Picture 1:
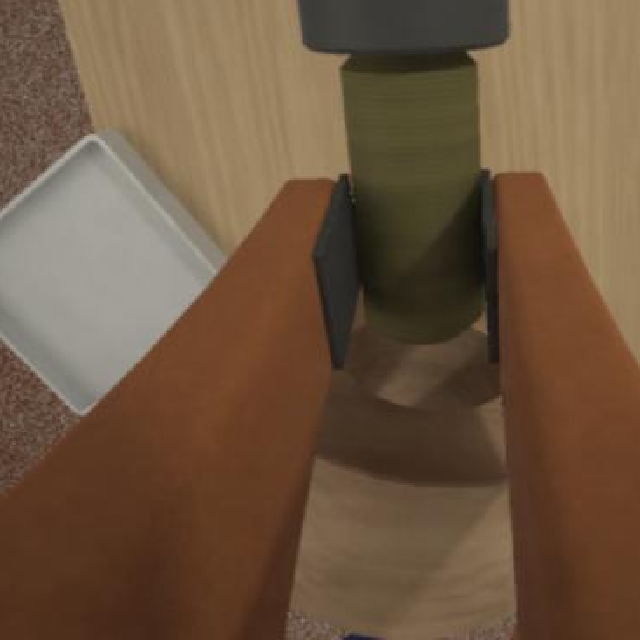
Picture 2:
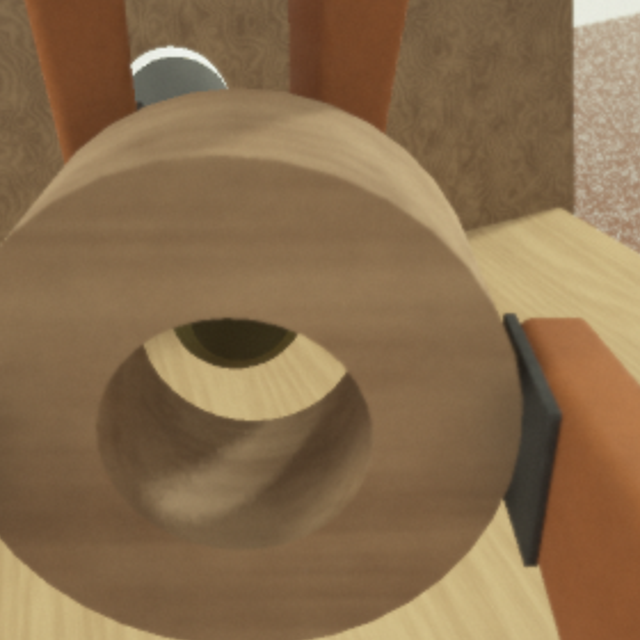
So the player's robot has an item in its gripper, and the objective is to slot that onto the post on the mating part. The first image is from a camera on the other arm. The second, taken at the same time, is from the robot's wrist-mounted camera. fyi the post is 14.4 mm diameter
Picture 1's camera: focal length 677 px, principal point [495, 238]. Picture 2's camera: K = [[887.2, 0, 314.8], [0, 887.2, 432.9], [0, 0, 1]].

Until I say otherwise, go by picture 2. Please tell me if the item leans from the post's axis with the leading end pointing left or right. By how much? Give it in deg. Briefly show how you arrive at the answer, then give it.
Leading end at [249, 327]
20 mm back along its center line: [235, 440]
If it were straight, that would be at [286, 435]
The difference has a component of 49.6 px left
At about 12.93 px/mm, that's 49.6 / 12.93 = 3.8 mm
Its tail end leans asin(3.8 / 20) = 11° that way, so its leading end points right
=> right, 11°
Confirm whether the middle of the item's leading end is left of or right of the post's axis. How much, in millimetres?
right, 0.3 mm
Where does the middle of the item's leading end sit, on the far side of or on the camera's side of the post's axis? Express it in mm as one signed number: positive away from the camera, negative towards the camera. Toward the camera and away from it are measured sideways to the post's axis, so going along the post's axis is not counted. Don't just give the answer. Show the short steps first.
Picture 2: leading end at [249, 327], post at [242, 314]
Picture 1: leading end at [429, 357], post at [426, 323]
Let g be the gap along the axis, d the offset away from picture 2's camera, and s the offset to the right in picture 2
s ≈ 0.3 mm
In picture 2 it looks 1.4 mm out along the axis: 0.42 g + 0.91 d = 1.4
In picture 1 it looks 4.2 mm out along the axis: 0.88 g - 0.44 d + 0.15 s = 4.2
Solving: g = 4.5 mm, d = -0.5 mm
=> -0.5
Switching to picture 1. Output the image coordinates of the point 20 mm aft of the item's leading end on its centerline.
[408, 486]
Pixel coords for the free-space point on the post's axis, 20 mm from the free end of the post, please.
[434, 458]
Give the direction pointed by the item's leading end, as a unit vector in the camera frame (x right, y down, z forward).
[0.17, -0.92, -0.35]
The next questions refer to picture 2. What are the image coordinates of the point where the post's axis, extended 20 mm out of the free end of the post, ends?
[274, 413]
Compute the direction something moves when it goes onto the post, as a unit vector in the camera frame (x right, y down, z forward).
[-0.20, -0.52, 0.83]
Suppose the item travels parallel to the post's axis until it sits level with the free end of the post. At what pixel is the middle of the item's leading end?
[243, 308]
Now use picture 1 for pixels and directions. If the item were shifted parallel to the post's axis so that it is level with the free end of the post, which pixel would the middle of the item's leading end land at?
[427, 326]
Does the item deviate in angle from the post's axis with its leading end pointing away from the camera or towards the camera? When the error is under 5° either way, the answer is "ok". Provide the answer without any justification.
ok
